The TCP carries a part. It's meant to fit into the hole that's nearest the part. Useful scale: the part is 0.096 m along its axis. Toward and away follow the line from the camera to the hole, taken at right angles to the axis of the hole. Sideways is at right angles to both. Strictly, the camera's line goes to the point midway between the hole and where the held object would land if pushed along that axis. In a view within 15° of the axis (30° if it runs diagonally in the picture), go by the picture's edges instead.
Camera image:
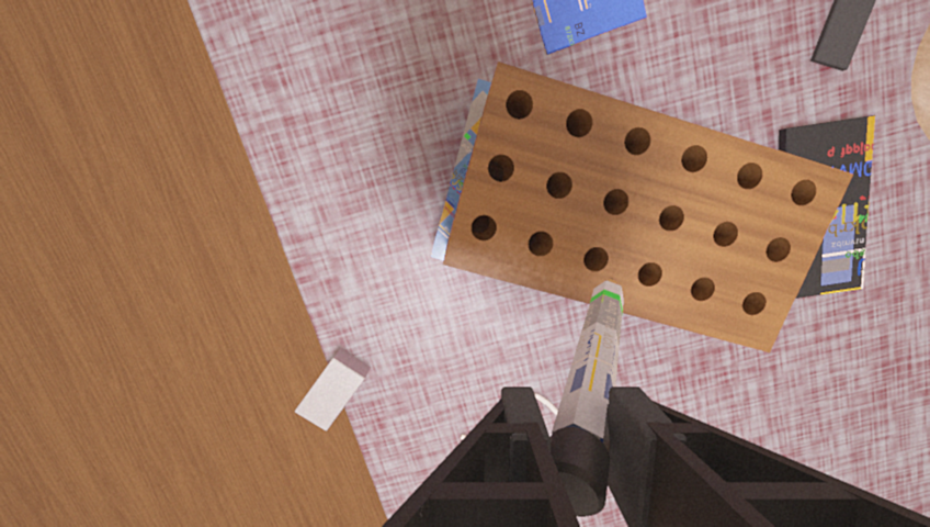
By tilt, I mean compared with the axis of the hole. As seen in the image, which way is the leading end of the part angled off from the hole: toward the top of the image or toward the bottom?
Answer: top

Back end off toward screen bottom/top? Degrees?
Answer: Toward screen bottom, 18.6°

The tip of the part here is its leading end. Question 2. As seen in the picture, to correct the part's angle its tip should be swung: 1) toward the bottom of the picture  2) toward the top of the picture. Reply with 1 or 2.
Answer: 1

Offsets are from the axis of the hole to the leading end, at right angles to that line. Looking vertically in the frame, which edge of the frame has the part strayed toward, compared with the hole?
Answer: The bottom edge

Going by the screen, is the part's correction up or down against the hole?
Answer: The correction is up on the screen.

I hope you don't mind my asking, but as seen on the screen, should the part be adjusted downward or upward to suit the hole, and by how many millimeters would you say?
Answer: Upward, 4 mm

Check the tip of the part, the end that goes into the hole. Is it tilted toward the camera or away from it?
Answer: Away from it

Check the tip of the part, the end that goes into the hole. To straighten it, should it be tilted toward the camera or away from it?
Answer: Toward the camera

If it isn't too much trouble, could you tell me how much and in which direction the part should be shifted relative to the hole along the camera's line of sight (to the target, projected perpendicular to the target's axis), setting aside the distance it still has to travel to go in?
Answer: 3 mm toward the camera
